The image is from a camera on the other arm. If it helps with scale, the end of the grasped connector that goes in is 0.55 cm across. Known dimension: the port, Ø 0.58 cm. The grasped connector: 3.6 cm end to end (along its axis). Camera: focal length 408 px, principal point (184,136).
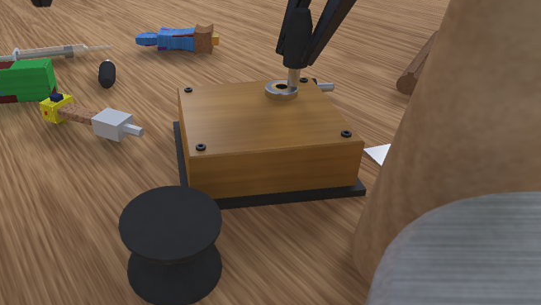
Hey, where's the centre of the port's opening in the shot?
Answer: (281,86)
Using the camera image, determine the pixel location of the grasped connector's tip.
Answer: (292,85)
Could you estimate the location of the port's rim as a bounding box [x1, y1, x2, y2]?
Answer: [275, 83, 287, 89]
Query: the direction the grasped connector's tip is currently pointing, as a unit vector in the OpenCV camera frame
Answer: [0.04, 0.84, 0.54]
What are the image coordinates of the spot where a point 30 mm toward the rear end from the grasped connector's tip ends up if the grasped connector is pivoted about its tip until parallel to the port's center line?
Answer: (299,24)
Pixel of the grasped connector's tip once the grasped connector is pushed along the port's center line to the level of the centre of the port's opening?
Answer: (292,86)
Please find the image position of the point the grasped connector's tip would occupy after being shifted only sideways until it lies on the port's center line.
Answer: (281,85)
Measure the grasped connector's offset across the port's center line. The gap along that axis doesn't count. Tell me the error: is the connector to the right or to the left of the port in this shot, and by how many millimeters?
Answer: To the right, 5.2 millimeters
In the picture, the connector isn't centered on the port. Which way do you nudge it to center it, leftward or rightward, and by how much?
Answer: Leftward, 5.2 mm
